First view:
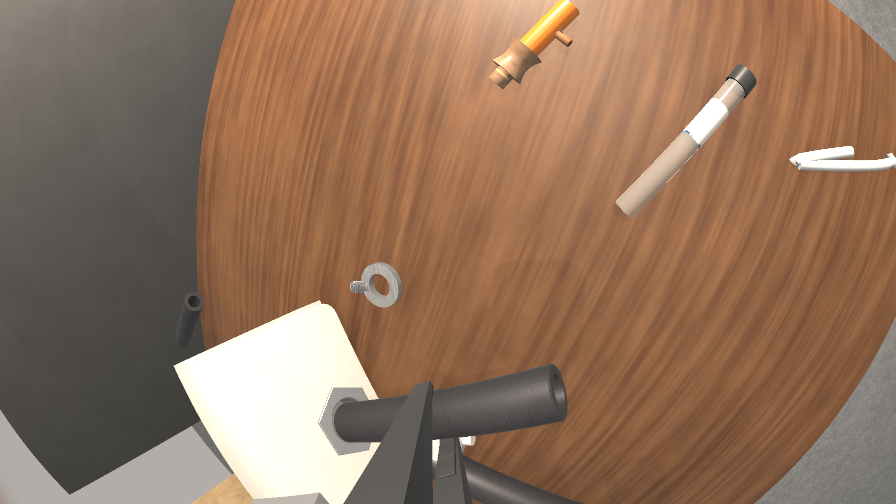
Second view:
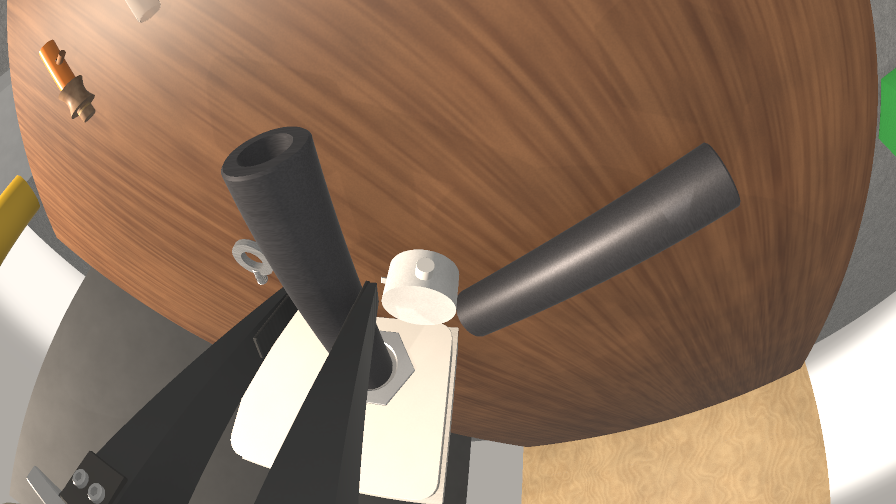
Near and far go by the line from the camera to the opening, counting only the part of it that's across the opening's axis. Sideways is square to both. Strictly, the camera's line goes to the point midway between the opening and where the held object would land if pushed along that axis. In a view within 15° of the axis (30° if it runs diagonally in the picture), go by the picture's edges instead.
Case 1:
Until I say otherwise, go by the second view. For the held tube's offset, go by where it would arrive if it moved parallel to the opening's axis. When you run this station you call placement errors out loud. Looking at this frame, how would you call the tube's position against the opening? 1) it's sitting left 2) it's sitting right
1

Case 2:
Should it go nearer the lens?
No

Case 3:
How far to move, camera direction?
1.9 mm away from the camera.

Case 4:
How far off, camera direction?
1.9 mm too close to the camera.

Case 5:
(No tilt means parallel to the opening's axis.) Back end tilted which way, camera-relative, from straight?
Away from the camera.

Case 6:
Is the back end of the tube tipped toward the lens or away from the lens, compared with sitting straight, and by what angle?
Away from the lens, 2.5°
